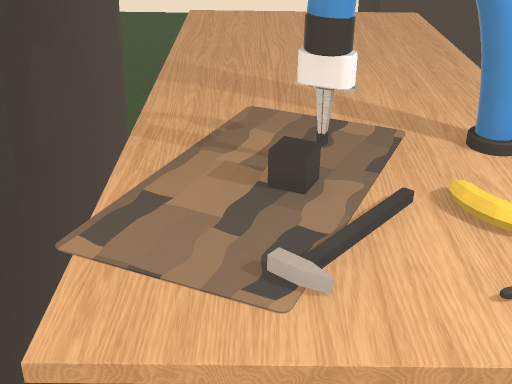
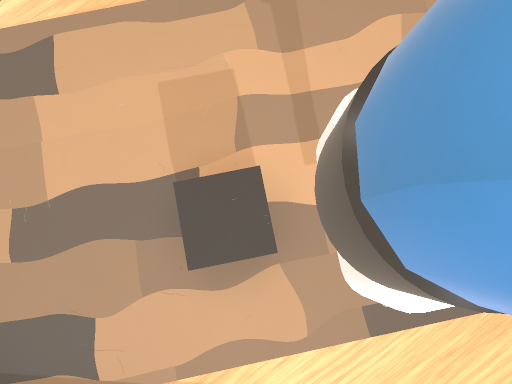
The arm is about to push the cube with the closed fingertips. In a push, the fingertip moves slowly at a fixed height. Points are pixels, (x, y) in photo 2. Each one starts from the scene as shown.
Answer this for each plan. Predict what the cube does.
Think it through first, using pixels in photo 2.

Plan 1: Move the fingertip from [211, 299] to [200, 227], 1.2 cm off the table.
Center of mass: [227, 220]
Looking along the push, its line passes 2.2 cm left of the center of mass.
Pushing on the left turns it clockwise.
Answer: It slides, and turns clockwise by about 35° (seen from above).

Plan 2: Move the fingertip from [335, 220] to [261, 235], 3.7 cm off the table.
Center of mass: [227, 220]
Looking along the push, its line passes 1.5 cm left of the center of mass.
Pushing on the left turns it clockwise.
Answer: It slides, and turns clockwise by about 10° (seen from above).
